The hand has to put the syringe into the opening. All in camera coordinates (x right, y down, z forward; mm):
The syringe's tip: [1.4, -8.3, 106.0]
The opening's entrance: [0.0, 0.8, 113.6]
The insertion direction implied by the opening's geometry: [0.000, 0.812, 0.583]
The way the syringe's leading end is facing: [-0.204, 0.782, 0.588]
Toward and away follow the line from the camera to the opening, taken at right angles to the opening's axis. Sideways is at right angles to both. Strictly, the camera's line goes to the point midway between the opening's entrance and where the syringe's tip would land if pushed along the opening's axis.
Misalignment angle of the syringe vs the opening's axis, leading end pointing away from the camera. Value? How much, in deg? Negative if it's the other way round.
1
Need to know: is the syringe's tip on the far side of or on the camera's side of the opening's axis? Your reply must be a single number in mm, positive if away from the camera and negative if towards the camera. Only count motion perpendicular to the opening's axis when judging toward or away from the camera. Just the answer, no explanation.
-0.8
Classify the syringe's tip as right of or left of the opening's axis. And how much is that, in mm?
1.4 mm right
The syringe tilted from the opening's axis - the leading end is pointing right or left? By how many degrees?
12 degrees left
